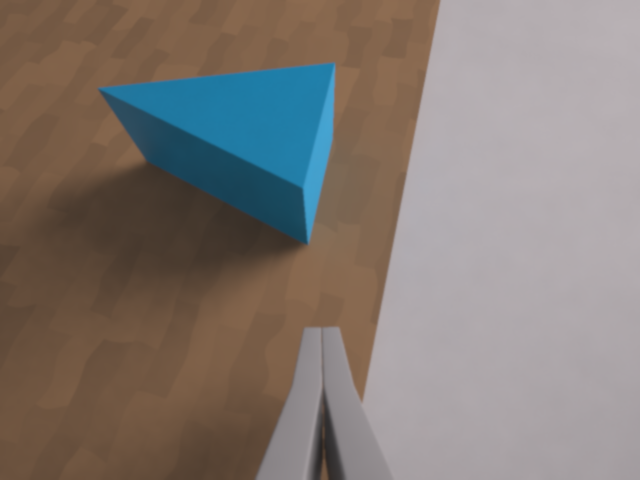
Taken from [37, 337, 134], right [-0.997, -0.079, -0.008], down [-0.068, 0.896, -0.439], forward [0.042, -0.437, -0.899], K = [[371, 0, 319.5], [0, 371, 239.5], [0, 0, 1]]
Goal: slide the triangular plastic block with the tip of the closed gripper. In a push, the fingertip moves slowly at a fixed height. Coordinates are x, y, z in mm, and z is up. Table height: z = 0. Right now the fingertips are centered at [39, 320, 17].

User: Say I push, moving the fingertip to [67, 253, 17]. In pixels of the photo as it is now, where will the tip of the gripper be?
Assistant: [261, 175]

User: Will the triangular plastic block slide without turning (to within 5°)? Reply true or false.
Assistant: false
